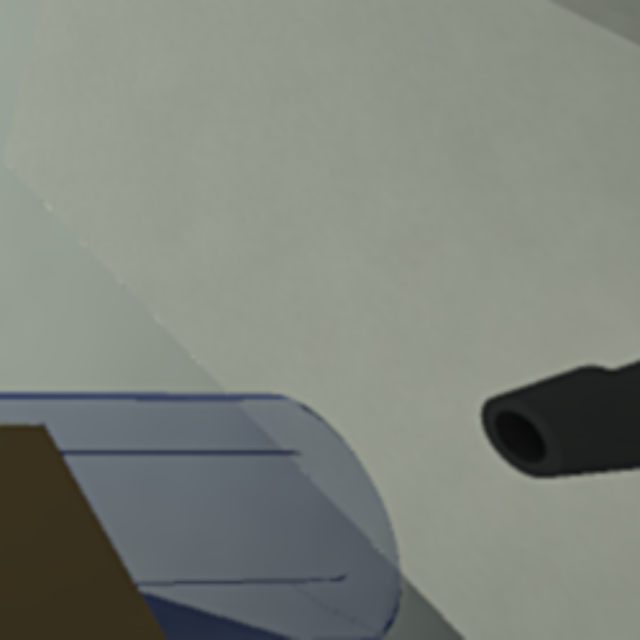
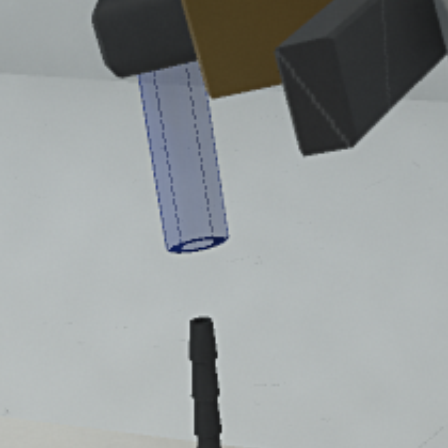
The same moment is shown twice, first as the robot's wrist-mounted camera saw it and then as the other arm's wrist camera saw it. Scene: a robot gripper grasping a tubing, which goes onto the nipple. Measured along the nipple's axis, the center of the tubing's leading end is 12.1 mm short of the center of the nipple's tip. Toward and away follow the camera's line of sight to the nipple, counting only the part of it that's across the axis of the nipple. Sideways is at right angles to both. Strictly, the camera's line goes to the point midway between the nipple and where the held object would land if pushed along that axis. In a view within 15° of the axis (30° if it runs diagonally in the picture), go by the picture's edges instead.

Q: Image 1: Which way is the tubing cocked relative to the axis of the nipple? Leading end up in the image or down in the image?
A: down
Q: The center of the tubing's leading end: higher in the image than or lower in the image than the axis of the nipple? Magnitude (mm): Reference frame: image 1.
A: lower, 1 mm
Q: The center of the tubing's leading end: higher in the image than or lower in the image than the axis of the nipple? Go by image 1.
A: lower
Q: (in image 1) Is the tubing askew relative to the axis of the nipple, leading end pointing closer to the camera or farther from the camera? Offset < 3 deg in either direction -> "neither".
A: neither
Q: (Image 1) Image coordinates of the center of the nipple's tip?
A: (519, 436)
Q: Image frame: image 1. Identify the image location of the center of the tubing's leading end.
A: (308, 514)
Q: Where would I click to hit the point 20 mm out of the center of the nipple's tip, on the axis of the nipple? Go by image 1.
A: (142, 518)
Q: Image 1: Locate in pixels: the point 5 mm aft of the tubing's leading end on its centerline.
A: (200, 515)
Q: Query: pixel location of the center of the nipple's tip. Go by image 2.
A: (201, 320)
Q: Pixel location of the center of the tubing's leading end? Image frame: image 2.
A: (197, 244)
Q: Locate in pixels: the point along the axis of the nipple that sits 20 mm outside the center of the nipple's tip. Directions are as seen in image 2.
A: (192, 188)
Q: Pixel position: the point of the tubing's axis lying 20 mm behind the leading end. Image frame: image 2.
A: (175, 105)
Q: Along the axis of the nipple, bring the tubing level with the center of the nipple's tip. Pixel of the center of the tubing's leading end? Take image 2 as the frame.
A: (202, 323)
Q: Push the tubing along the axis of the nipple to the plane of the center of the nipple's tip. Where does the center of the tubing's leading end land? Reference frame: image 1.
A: (528, 464)
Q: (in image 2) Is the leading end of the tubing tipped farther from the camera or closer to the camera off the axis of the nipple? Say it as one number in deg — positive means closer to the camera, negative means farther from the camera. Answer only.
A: 6.6
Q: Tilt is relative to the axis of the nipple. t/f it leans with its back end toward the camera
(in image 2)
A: false
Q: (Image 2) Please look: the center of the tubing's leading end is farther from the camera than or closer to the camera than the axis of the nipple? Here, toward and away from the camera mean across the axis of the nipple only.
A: closer
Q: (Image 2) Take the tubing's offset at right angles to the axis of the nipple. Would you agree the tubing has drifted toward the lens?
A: Yes
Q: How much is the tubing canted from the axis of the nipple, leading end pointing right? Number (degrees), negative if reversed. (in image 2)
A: 5.0
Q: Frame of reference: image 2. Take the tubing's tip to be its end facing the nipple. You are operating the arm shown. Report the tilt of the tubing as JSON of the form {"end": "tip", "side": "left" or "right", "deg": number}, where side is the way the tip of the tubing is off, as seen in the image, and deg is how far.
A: {"end": "tip", "side": "right", "deg": 5.0}
